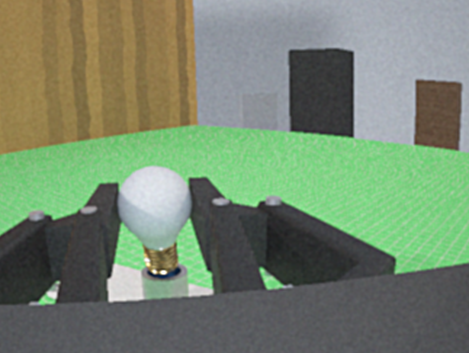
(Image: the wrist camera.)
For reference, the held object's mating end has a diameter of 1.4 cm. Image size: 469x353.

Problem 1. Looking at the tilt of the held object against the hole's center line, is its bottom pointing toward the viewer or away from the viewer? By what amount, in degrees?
22° away
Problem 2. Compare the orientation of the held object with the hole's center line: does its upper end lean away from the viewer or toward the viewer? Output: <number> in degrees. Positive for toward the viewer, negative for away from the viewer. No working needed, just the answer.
22
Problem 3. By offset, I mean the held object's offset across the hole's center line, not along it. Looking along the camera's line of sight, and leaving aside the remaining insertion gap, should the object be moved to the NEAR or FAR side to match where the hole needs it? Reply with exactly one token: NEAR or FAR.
NEAR
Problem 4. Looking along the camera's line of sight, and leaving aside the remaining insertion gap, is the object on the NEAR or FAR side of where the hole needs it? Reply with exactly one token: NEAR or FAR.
FAR
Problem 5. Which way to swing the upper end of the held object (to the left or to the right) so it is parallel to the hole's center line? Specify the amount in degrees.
3° right
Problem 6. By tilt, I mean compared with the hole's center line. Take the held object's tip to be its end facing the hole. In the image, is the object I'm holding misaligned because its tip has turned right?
Yes
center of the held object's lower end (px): (162, 262)
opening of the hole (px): (164, 271)
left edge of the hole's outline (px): (146, 272)
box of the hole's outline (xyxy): [146, 264, 181, 278]
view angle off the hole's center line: 66°
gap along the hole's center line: 3 mm
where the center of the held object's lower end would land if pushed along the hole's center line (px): (162, 268)
